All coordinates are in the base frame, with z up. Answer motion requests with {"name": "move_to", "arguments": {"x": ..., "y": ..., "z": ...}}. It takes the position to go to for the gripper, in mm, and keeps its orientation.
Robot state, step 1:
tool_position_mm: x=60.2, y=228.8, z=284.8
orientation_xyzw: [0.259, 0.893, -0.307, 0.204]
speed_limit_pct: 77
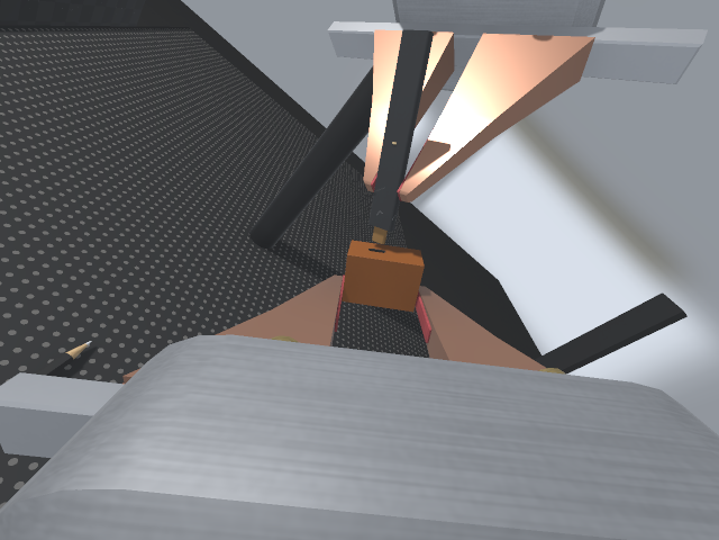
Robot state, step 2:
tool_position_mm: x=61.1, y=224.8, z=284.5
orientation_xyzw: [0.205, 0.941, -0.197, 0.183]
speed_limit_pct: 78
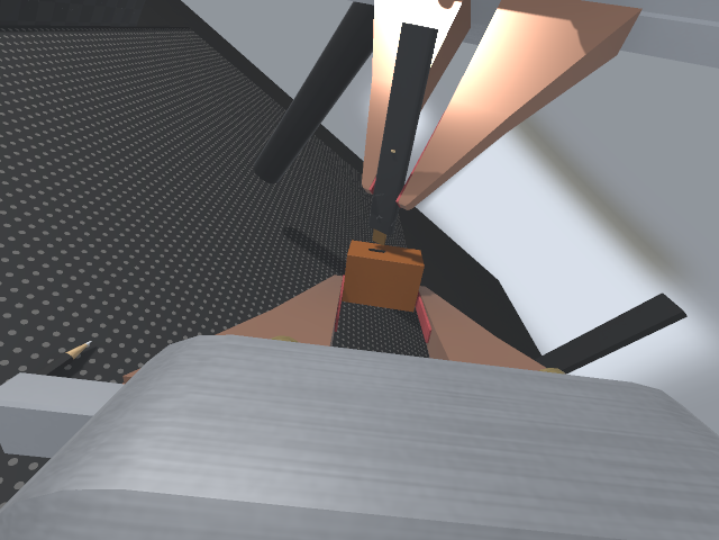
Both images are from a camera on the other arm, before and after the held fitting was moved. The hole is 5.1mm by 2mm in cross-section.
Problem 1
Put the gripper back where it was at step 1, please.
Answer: {"name": "move_to", "arguments": {"x": 60.2, "y": 228.8, "z": 284.8}}
